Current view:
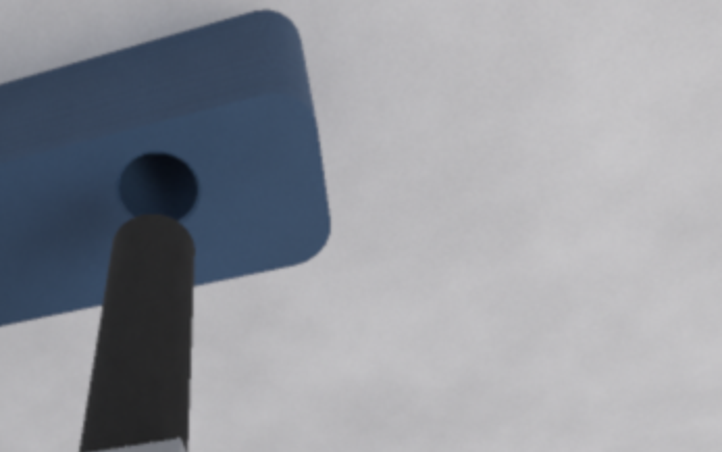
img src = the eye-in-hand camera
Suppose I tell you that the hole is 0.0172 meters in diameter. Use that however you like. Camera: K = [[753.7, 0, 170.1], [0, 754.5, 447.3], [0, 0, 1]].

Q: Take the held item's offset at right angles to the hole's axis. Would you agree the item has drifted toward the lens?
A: Yes
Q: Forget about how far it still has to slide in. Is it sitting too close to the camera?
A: Yes
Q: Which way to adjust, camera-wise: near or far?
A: Far.
